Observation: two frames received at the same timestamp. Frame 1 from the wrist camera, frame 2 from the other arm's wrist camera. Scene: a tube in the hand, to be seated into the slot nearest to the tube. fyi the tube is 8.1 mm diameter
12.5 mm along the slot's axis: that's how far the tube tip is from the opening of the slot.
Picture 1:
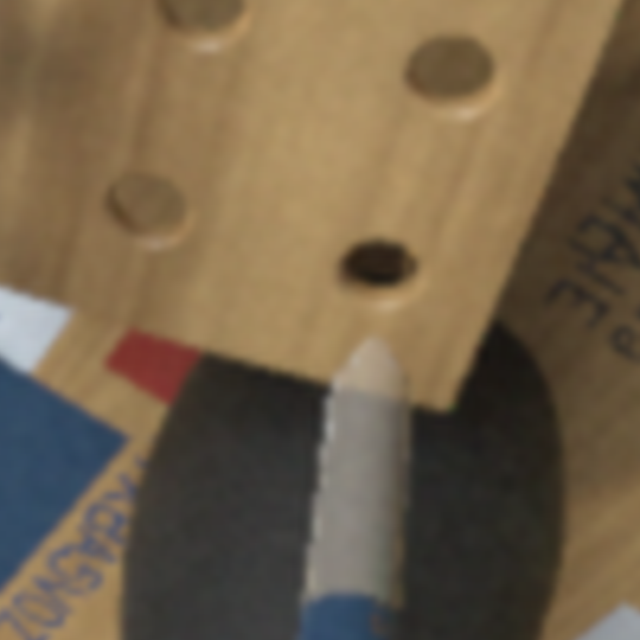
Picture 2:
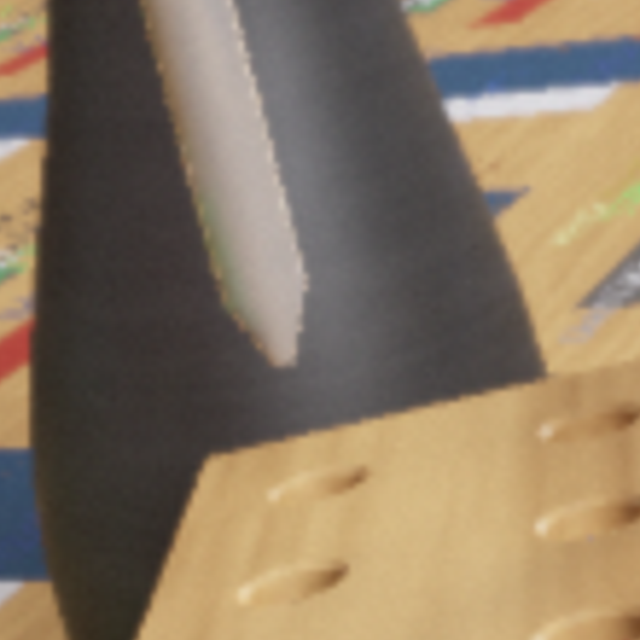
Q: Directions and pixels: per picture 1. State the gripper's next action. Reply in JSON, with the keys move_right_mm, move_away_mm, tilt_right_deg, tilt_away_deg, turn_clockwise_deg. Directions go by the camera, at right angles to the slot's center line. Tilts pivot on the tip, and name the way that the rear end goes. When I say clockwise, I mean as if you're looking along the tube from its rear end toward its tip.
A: {"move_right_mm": -0.2, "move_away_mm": 0.1, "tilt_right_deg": 0, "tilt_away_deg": 0, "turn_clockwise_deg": 0}
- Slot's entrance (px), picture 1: x=380, y=274
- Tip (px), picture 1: x=376, y=344
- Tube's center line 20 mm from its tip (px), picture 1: x=363, y=477
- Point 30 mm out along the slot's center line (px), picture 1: x=364, y=459
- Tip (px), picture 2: x=283, y=364
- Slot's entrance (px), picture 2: x=318, y=484
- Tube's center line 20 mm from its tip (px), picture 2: x=229, y=160
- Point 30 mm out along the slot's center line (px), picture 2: x=237, y=186
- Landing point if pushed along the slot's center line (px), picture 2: x=316, y=485
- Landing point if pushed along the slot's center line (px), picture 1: x=382, y=274
